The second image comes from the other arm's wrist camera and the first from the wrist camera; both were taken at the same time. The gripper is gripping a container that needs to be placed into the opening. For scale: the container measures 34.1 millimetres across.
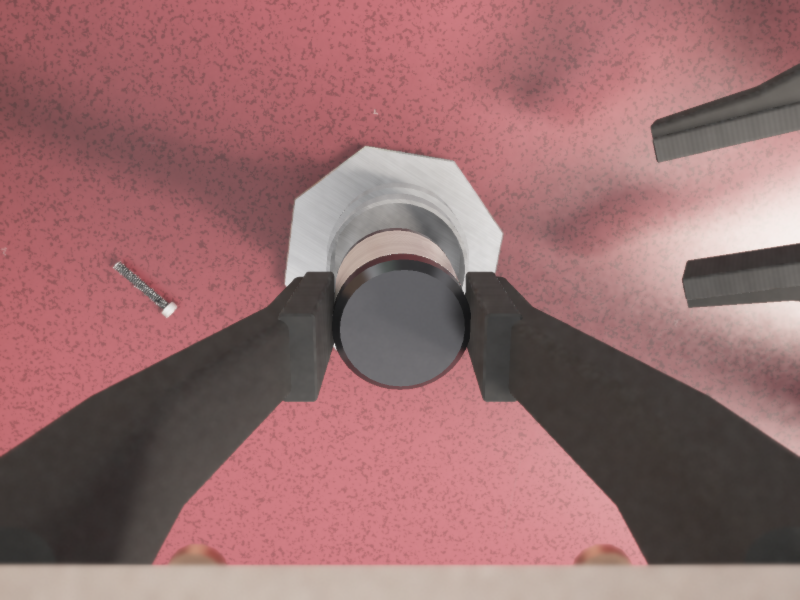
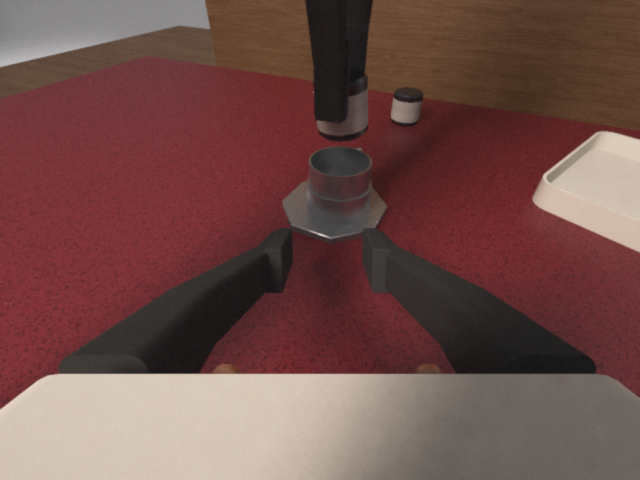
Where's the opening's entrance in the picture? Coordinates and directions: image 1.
x=397, y=270
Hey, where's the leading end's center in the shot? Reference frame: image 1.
x=394, y=283
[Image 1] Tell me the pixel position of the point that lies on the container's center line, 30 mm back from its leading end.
x=401, y=320
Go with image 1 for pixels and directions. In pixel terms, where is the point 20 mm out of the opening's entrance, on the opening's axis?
x=397, y=284
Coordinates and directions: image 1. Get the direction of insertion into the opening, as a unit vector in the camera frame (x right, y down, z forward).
[0.00, -0.25, 0.97]
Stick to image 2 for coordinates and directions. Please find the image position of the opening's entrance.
x=340, y=160
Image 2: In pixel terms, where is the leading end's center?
x=343, y=131
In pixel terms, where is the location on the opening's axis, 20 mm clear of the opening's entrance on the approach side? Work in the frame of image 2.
x=341, y=134
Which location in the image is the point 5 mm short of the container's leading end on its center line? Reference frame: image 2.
x=342, y=124
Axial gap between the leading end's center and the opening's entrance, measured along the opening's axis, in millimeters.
22 mm
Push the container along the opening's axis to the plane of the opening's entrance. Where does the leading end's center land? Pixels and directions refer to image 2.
x=341, y=160
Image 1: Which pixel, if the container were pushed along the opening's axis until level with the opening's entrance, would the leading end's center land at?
x=395, y=268
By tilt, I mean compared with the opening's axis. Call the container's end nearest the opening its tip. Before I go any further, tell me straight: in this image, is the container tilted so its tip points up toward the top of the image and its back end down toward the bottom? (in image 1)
Yes
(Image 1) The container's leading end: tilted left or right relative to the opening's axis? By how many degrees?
left, 3°
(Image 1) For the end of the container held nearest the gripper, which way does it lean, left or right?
right
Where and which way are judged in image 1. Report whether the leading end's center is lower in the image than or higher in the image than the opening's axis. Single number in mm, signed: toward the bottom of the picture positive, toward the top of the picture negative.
-1
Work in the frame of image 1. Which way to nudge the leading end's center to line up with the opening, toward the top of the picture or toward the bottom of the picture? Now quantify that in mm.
down, 1 mm
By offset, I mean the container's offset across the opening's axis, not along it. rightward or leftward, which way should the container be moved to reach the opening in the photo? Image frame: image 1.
rightward
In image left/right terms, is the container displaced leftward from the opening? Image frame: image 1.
Yes
